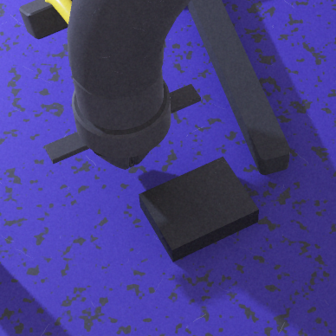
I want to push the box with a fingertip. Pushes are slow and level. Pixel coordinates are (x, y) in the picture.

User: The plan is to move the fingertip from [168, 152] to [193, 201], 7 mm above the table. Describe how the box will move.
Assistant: It slides along with almost no turn.
